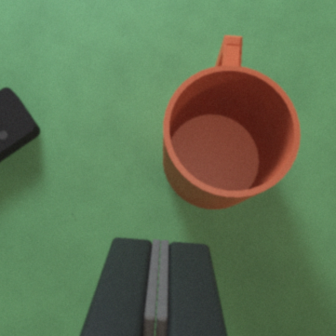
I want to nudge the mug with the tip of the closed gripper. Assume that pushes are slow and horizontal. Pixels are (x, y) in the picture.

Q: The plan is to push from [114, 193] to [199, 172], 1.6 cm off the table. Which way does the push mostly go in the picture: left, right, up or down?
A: right

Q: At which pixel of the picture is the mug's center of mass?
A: [219, 140]

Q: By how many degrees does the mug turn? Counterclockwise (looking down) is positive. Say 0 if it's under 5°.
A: 22
